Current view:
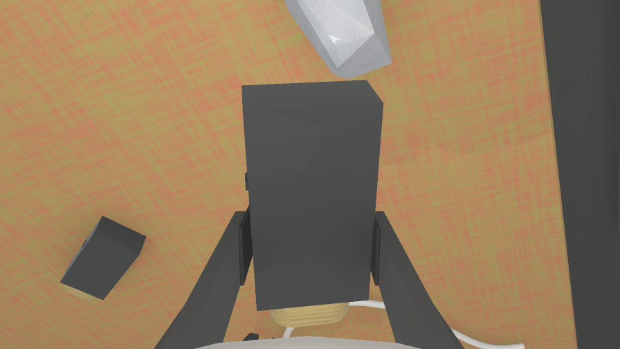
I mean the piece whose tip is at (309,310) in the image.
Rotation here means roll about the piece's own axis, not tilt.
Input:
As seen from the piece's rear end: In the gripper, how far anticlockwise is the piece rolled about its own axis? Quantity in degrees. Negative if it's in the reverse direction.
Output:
8
